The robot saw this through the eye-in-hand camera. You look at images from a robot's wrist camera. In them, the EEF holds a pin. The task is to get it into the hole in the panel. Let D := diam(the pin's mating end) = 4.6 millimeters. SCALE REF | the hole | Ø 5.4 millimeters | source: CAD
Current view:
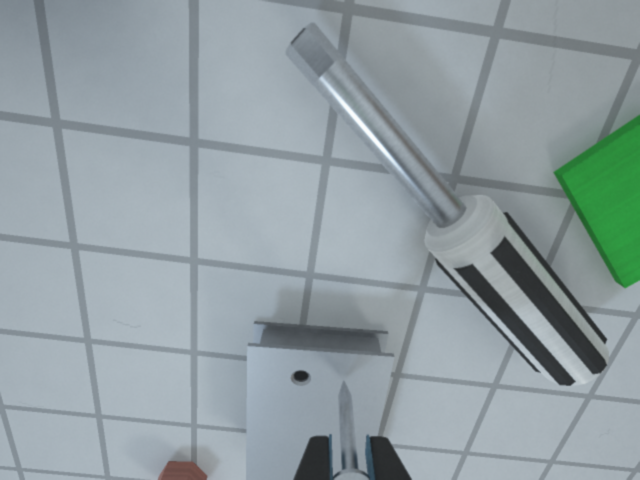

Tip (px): (343, 381)
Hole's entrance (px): (300, 378)
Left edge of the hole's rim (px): (293, 378)
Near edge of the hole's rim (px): (300, 372)
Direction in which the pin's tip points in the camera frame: [0.01, -0.40, 0.92]
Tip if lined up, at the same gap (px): (300, 380)
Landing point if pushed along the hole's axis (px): (343, 378)
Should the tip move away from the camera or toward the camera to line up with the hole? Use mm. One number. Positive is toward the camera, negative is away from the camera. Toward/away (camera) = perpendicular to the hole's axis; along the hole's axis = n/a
0
